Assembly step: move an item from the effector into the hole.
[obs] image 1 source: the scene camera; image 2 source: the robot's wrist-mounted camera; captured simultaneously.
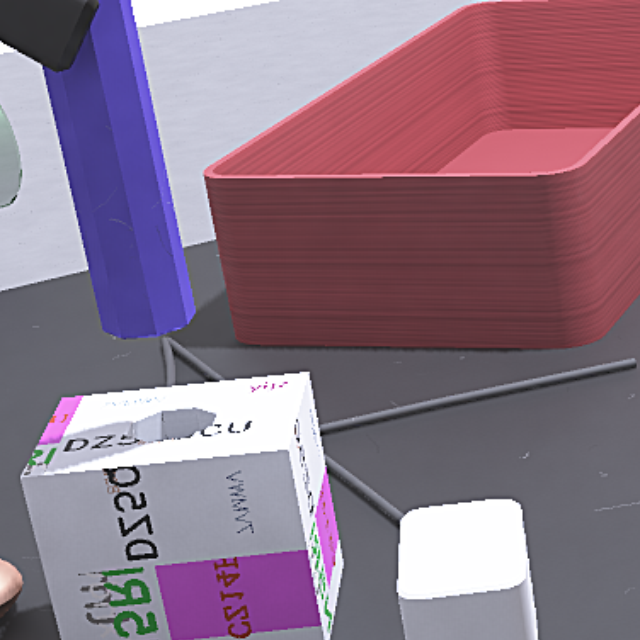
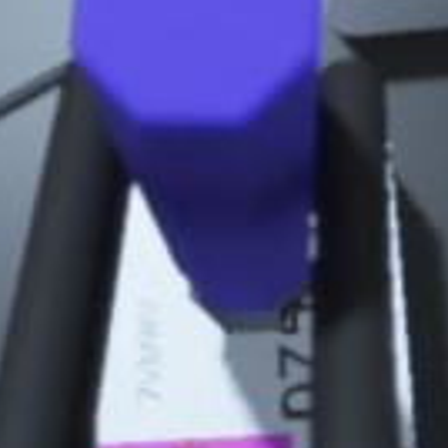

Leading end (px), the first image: [150, 323]
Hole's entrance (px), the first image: [171, 422]
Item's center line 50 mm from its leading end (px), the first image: [93, 63]
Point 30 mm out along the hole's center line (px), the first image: [140, 276]
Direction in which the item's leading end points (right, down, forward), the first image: [0.08, 0.88, 0.46]
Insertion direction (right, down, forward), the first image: [0.09, 0.89, 0.46]
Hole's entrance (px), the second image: [249, 267]
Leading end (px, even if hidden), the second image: [243, 243]
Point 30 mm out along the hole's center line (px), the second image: [240, 230]
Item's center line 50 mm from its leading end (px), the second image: [227, 160]
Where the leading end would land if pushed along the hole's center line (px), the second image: [249, 267]
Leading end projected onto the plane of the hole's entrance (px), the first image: [171, 423]

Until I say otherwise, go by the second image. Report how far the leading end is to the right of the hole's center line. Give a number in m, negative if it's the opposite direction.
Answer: 0.0000
